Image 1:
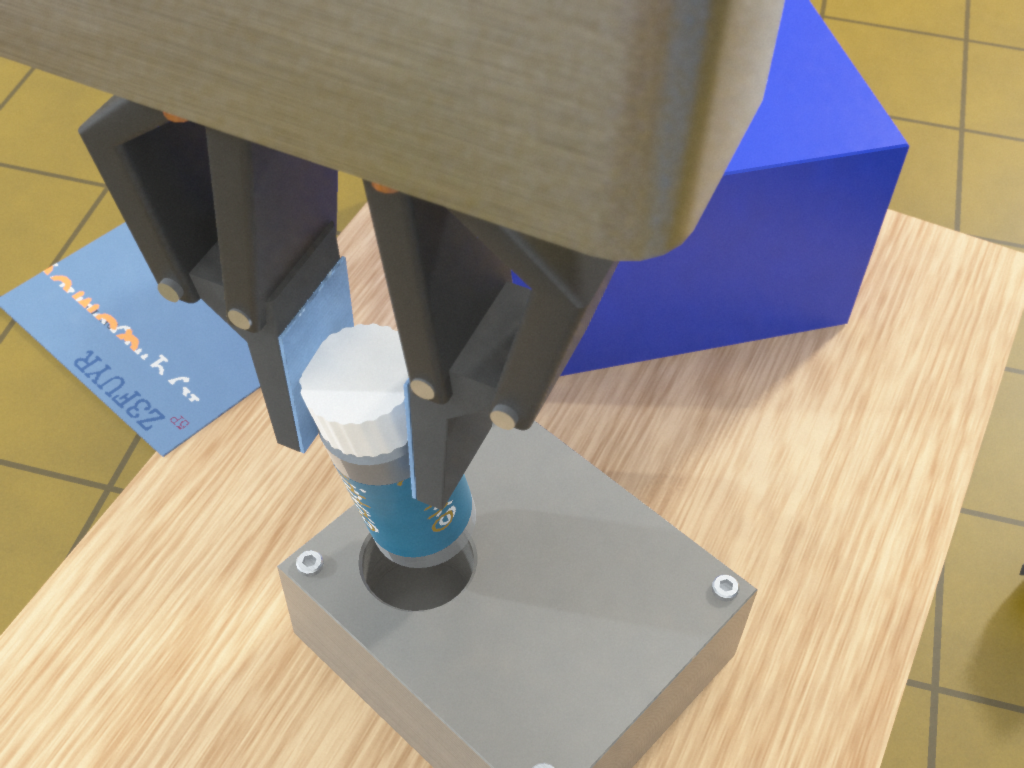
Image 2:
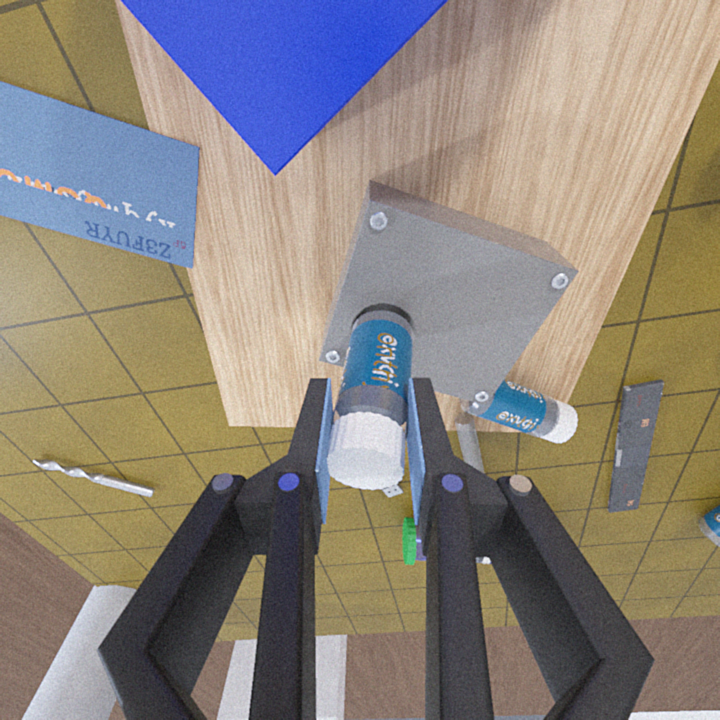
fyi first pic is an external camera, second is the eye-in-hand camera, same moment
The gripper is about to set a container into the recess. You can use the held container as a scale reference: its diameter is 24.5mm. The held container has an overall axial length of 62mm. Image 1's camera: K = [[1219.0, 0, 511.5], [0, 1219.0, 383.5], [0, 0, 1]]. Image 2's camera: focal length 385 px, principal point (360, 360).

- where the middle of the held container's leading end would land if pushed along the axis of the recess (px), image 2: (382, 321)
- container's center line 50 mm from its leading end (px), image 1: (374, 407)
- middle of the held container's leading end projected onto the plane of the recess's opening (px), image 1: (427, 541)
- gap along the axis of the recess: 8.1 mm
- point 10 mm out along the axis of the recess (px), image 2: (383, 344)
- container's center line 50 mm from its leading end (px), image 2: (368, 434)
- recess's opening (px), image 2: (382, 331)
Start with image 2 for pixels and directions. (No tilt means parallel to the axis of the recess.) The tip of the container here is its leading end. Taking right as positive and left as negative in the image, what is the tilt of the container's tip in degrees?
7.1°
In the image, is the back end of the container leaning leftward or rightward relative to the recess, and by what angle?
Leftward, 7.1°
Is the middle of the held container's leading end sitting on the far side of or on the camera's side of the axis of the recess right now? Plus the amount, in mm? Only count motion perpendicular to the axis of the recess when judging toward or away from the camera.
camera's side, 5.1 mm
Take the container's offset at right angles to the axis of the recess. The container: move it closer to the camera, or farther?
Farther
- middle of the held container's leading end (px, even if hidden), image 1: (425, 523)
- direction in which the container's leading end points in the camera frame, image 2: [0.13, -0.70, 0.71]
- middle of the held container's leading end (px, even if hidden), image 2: (382, 331)
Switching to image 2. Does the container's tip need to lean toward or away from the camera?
It needs to lean away from the camera.
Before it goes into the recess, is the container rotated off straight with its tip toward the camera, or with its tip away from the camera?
It's rotated with its tip toward the camera.
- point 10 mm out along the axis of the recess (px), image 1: (416, 536)
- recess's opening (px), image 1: (418, 559)
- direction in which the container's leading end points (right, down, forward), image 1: [0.15, 0.55, 0.82]
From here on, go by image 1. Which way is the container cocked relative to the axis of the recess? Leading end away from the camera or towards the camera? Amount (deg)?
away, 3.8 deg
